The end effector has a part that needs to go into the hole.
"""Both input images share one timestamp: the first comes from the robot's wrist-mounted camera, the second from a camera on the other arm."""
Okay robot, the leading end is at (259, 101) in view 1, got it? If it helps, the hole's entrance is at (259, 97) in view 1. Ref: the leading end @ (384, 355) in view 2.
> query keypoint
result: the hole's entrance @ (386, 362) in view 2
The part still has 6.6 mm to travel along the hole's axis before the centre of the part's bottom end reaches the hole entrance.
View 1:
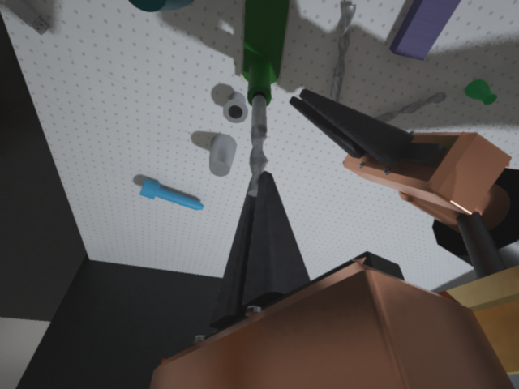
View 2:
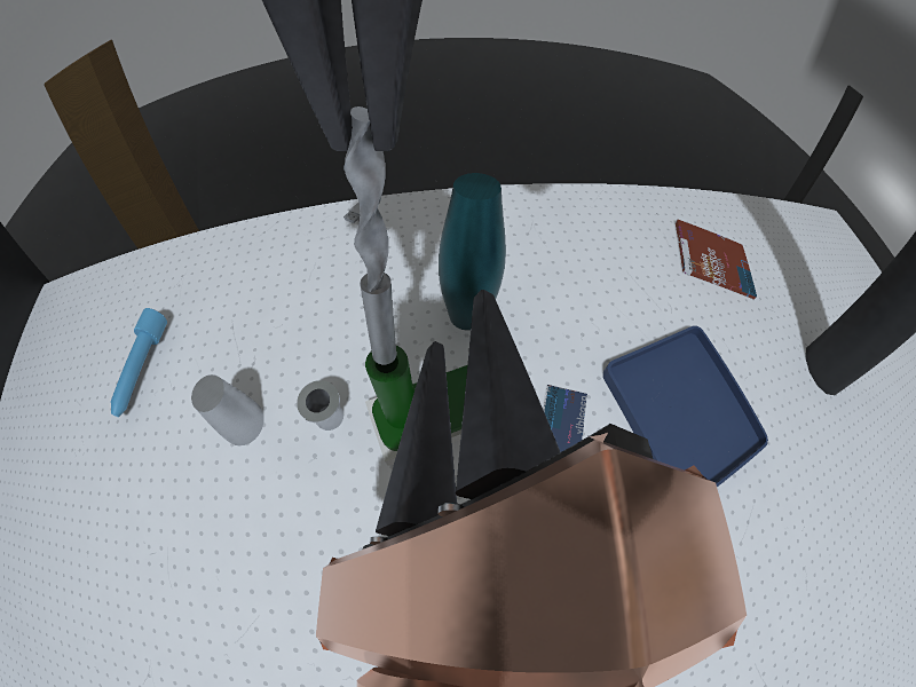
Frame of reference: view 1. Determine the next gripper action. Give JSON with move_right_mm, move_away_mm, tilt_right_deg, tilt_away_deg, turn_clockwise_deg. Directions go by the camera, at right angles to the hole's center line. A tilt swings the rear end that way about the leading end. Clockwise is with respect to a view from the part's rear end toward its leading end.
{"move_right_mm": 0.1, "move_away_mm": 0.0, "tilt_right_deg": 0, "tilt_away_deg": 4, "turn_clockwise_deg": 0}
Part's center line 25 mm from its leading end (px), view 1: (259, 115)
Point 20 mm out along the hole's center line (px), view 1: (259, 109)
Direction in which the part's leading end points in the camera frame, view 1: [0.00, -0.68, 0.73]
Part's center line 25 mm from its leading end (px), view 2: (380, 322)
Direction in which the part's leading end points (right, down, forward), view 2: [-0.09, 0.55, 0.83]
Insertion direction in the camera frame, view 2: [-0.02, 0.52, 0.85]
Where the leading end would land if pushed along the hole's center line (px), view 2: (386, 362)
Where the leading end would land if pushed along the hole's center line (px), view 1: (259, 97)
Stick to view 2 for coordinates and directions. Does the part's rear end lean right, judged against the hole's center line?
Yes
